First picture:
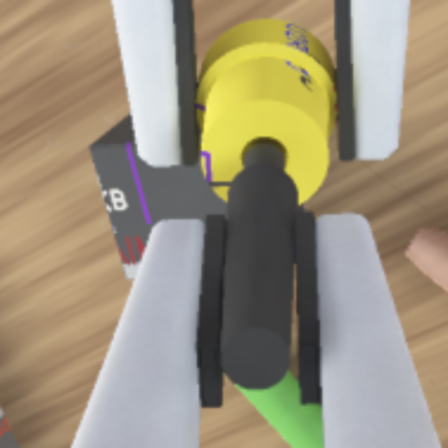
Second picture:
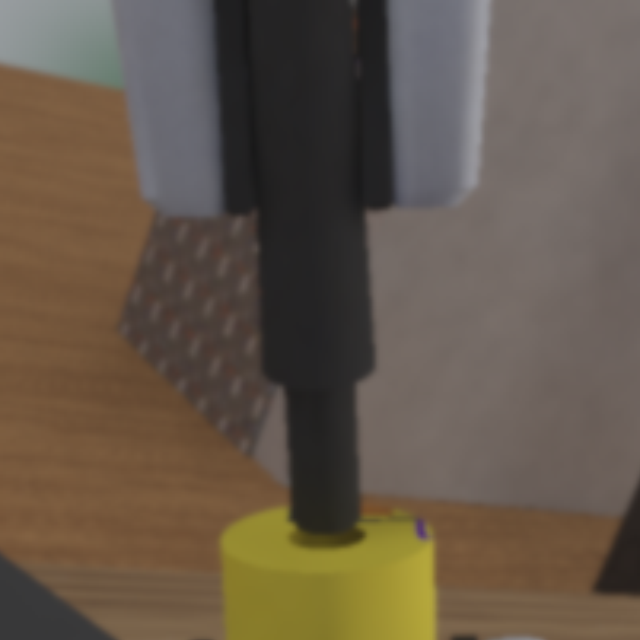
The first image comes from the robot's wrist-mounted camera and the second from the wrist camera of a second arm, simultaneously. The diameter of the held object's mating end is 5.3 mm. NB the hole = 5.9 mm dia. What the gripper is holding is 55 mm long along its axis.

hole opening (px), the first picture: (264, 157)
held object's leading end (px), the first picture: (264, 163)
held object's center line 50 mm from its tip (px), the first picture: (256, 336)
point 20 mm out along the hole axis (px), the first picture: (261, 238)
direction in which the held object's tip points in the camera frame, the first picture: [0.00, -0.27, 0.96]
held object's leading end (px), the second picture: (326, 519)
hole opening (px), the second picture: (326, 536)
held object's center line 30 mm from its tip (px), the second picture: (307, 132)
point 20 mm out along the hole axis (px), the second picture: (318, 274)
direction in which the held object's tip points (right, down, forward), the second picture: [0.04, 0.91, 0.41]
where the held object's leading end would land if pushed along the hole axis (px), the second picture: (327, 535)
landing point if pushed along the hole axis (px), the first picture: (264, 158)

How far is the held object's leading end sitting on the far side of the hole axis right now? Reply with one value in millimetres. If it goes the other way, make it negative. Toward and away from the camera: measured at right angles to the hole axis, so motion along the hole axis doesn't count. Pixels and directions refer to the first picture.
0

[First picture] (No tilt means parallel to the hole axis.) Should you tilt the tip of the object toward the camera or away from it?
toward
